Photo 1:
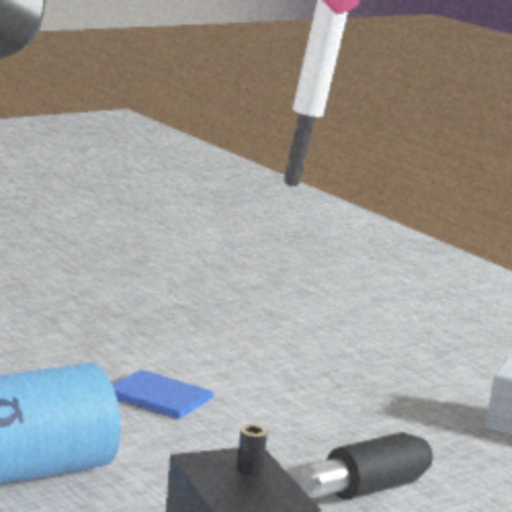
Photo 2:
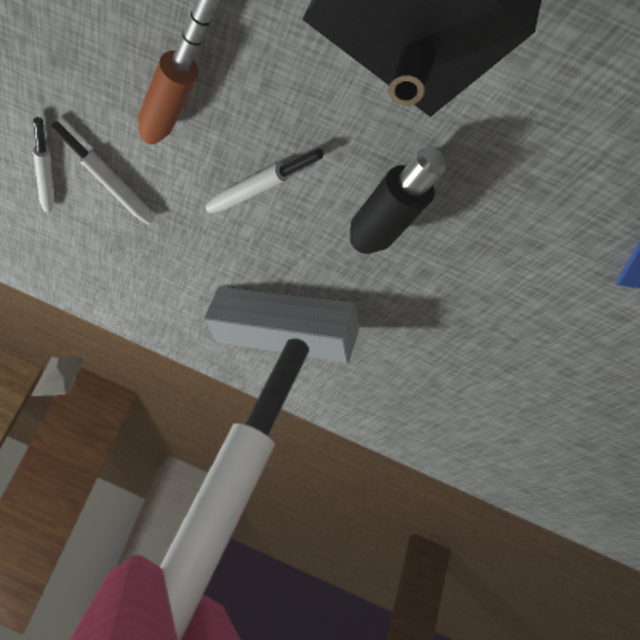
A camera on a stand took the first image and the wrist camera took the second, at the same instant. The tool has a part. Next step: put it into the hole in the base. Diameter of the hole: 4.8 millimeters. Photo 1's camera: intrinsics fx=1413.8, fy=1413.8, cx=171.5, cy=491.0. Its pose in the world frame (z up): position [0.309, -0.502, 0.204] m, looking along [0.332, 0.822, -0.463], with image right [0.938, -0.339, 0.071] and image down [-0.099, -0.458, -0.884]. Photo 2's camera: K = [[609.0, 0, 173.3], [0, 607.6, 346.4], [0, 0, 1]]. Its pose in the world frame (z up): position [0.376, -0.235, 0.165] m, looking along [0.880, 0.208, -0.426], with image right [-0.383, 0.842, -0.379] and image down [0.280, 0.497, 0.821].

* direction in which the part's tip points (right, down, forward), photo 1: [-0.18, 0.85, 0.49]
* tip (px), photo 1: (290, 184)
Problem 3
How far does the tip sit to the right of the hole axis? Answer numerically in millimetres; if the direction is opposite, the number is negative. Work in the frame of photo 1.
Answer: +2
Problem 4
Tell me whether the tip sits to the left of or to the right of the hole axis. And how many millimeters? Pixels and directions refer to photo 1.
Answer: right, 2 mm
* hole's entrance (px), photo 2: (406, 90)
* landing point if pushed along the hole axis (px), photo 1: (262, 434)
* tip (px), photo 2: (299, 343)
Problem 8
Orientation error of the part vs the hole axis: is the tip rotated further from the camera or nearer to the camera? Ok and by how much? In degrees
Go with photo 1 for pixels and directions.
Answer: further, 1.4°
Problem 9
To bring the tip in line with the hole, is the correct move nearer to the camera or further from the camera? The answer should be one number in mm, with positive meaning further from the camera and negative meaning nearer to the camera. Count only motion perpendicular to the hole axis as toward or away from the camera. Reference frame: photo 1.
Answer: +2
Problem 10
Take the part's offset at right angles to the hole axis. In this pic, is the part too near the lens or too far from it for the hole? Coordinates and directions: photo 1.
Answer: Too near
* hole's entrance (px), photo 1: (254, 430)
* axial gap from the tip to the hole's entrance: 67 mm
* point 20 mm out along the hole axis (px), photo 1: (261, 360)
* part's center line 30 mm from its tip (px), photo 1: (319, 60)
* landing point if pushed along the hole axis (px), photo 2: (391, 86)
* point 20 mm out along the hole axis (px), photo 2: (384, 155)
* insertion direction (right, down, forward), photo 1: [-0.07, 0.88, 0.46]
